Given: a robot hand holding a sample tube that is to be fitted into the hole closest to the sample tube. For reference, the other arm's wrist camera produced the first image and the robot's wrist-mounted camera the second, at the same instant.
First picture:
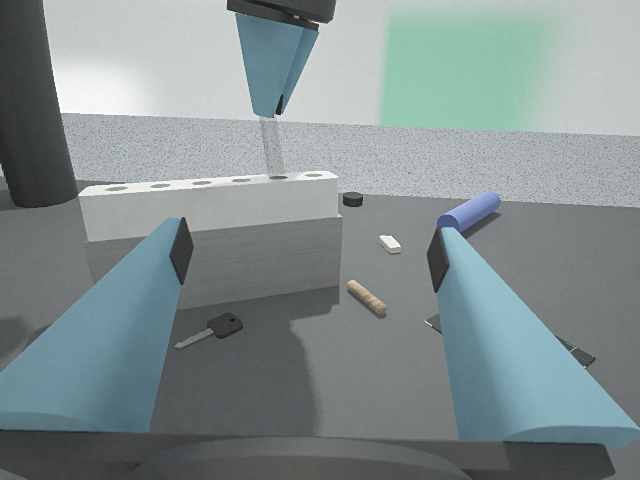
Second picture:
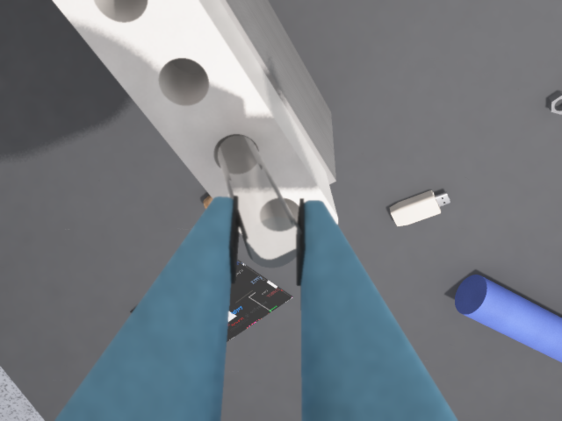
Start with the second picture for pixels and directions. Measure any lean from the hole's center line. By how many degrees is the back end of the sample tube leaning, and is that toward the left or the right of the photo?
8°, toward the right.

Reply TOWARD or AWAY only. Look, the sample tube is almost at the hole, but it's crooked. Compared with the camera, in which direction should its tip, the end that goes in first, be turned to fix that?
TOWARD

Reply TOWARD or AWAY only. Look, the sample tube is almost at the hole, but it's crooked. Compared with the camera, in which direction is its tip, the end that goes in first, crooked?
AWAY

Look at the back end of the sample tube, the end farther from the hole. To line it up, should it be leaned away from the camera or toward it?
Away

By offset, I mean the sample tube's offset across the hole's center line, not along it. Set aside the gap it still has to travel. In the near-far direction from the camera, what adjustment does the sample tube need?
Move it farther from the camera.

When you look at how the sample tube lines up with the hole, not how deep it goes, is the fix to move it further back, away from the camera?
Yes
